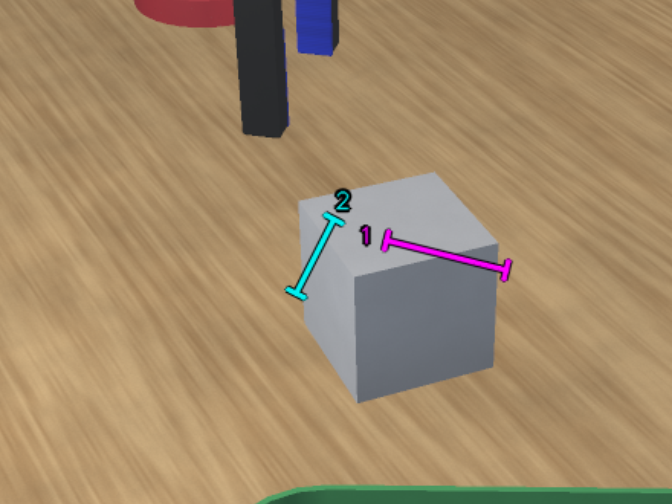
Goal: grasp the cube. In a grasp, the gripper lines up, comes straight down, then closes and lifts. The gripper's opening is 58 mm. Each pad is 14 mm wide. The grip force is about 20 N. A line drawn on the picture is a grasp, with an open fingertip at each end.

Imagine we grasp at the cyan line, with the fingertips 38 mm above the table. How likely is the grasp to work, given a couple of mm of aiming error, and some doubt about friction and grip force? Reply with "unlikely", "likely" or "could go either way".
unlikely
